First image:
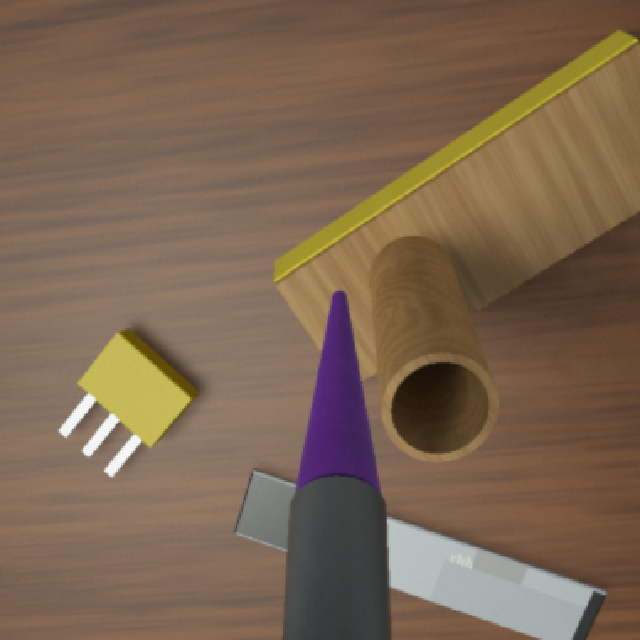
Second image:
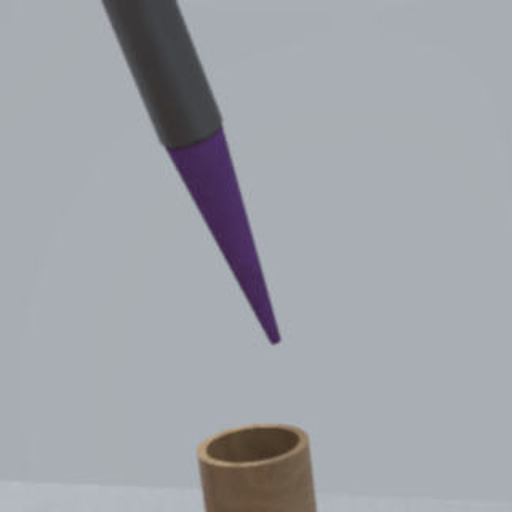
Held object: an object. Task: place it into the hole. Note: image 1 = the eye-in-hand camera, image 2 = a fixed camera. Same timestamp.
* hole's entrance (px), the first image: [440, 409]
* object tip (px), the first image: [339, 296]
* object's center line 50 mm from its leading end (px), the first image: [337, 530]
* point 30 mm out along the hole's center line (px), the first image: [457, 487]
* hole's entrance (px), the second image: [252, 444]
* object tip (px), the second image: [275, 341]
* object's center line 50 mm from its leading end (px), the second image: [184, 114]
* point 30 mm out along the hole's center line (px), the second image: [232, 287]
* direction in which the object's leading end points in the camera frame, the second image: [0.30, 0.81, 0.50]
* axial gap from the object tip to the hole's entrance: 10.0 mm
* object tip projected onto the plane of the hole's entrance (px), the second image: [281, 389]
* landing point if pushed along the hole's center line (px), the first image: [339, 278]
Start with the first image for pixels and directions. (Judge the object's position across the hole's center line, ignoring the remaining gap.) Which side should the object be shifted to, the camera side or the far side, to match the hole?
The far side, 25.4 mm.
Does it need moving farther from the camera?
Yes.
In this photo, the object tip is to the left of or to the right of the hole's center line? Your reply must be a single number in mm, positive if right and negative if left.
-13.8
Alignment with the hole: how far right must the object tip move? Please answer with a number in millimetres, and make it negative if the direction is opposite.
13.8
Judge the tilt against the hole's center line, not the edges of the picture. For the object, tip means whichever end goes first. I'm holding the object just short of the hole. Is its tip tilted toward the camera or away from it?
Toward the camera.
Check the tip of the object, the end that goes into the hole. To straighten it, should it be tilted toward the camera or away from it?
Away from it
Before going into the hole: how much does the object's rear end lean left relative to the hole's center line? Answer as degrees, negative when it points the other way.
3
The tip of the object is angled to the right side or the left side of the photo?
It is angled to the right side.
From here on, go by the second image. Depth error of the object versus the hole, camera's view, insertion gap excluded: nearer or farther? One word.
farther
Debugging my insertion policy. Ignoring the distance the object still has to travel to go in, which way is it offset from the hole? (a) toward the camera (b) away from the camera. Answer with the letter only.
b
